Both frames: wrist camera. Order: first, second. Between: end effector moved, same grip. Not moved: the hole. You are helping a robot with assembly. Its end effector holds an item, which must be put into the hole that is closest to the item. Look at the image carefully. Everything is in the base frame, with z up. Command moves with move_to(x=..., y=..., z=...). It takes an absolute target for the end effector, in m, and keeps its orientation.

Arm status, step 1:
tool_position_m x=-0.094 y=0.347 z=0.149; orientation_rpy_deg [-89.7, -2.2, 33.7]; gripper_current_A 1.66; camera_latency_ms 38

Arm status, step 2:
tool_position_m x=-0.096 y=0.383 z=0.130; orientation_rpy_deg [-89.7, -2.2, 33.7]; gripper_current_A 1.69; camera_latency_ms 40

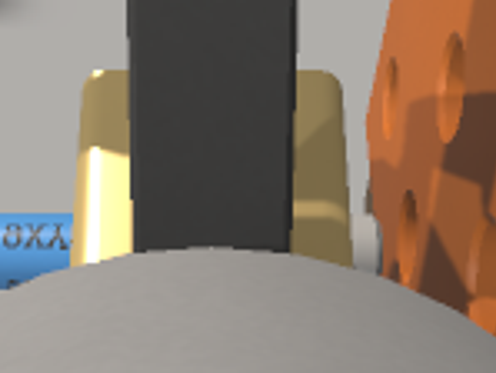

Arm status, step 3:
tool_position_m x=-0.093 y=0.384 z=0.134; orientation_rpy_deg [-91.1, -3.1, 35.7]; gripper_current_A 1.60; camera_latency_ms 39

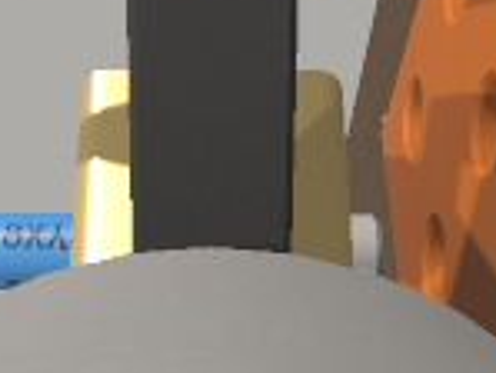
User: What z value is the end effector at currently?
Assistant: 0.134
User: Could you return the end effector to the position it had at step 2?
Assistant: move_to(x=-0.096, y=0.383, z=0.130)
